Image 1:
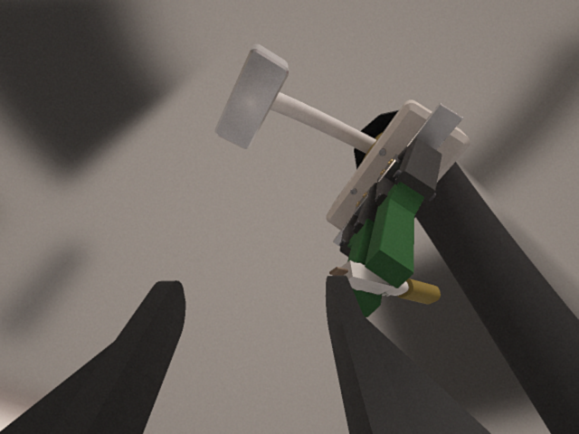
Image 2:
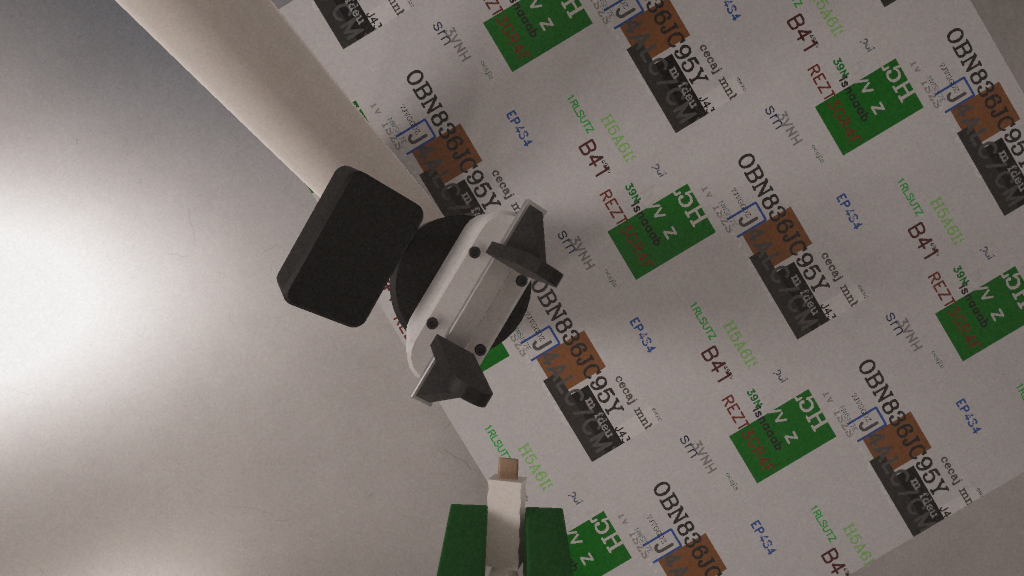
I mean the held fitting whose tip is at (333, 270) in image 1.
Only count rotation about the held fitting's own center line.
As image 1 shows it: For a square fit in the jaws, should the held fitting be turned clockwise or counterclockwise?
counterclockwise

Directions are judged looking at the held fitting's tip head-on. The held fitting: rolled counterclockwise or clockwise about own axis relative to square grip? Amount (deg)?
15.7 degrees clockwise
